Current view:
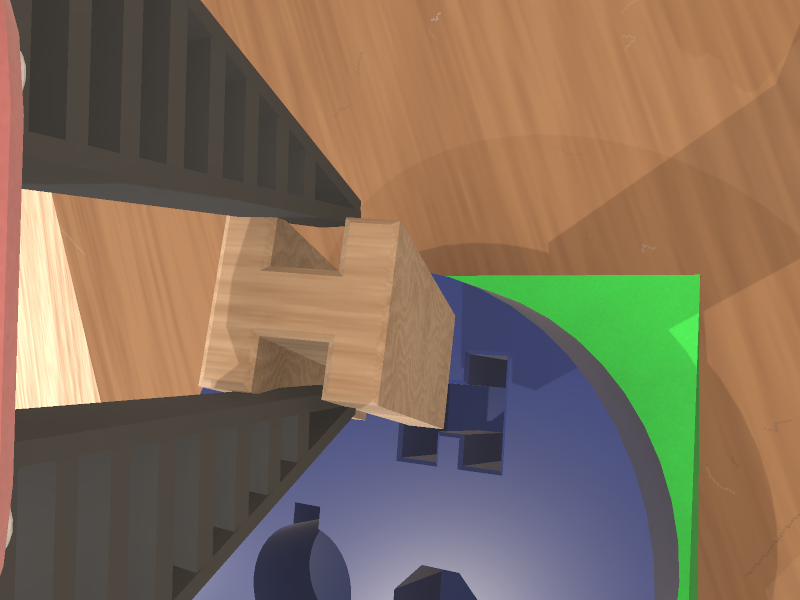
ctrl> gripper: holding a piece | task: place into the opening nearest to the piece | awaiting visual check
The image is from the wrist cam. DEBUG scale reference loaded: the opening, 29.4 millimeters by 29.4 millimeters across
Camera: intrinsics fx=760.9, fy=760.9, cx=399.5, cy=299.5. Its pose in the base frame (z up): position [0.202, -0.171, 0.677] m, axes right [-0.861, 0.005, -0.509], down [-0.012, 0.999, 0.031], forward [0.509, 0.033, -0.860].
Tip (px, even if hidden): (394, 366)
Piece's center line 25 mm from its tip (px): (372, 352)
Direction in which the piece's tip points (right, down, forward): [0.18, 0.21, 0.96]
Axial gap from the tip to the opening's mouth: 26.8 mm
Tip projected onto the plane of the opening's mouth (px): (445, 372)
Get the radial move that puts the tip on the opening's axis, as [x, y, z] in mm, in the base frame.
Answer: [-2.6, 9.2, 1.5]
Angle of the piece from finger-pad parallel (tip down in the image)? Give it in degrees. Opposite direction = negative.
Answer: 11
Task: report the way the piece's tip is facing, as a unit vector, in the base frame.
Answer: [0.33, 0.24, -0.91]
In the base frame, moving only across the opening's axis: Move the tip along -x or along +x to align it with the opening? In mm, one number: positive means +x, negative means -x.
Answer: -2.6
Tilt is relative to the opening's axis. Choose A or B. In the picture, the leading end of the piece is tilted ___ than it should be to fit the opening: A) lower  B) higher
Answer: A
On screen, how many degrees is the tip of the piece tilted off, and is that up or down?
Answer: 5°, down
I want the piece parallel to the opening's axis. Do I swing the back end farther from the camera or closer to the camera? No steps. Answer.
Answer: Farther
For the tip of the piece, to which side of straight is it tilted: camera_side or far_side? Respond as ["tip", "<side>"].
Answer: ["tip", "far_side"]
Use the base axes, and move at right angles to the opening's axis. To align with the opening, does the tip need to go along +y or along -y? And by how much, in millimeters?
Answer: 9.2 mm +y
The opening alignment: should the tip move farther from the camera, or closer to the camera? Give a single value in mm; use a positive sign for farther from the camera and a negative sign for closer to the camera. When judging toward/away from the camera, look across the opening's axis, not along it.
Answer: -2.4
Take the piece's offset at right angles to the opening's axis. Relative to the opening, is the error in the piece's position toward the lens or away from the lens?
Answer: Away from the lens
